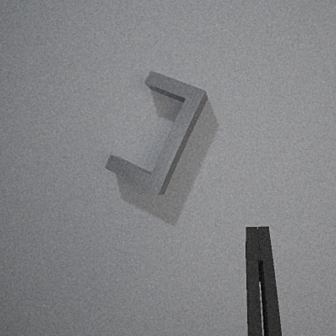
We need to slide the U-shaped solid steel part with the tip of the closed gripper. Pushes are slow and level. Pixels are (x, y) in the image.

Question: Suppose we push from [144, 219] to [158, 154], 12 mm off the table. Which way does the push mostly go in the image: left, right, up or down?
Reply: up

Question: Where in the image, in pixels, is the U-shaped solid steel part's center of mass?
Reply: [163, 135]

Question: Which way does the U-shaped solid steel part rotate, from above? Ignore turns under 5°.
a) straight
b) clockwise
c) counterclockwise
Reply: a
